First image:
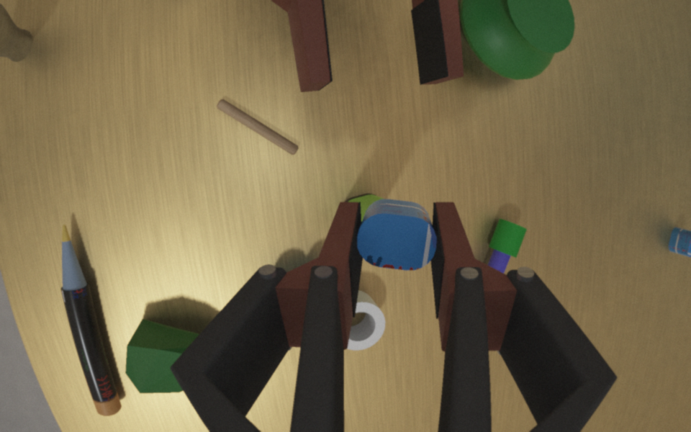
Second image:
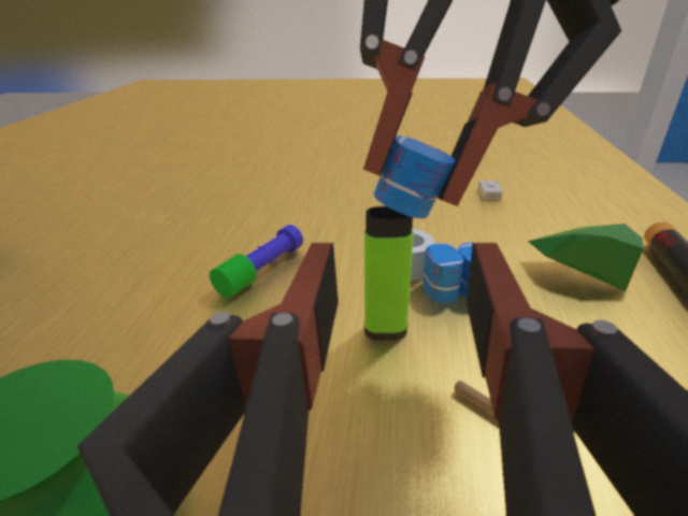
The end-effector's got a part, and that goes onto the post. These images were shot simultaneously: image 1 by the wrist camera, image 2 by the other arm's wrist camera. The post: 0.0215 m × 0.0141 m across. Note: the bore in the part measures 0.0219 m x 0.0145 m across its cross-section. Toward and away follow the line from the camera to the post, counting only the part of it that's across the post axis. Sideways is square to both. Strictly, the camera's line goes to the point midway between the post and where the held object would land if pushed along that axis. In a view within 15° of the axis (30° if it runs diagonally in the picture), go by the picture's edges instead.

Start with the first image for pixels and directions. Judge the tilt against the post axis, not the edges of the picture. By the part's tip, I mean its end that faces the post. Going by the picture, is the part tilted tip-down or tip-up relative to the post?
tip-up
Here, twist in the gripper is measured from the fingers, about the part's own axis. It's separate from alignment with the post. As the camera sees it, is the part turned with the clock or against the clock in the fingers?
with
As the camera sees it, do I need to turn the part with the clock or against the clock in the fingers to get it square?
against
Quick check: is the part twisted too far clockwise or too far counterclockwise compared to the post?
clockwise
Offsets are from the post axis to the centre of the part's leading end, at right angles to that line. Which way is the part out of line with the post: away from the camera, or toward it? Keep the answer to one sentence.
It is out of line toward the camera.
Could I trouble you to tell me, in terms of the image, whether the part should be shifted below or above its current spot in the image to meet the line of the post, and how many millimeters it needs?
Below, 2.0 mm
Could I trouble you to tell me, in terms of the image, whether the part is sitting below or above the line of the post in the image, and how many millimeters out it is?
Above, 2.0 mm
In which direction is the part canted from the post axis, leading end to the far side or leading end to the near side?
Far side
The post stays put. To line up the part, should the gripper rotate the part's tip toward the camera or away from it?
Rotate the tip 15° toward the camera.
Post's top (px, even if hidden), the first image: (403, 232)
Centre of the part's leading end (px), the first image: (396, 223)
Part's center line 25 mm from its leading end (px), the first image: (396, 242)
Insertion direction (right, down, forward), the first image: [-0.21, -0.16, 0.97]
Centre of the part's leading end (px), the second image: (400, 204)
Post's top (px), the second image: (389, 212)
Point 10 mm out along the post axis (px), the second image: (390, 191)
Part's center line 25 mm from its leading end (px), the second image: (424, 149)
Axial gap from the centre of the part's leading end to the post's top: 0.69 cm
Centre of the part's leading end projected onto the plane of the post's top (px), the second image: (400, 218)
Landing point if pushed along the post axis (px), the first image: (391, 220)
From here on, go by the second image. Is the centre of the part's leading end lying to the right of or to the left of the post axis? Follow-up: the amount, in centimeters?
Right, 0.49 cm
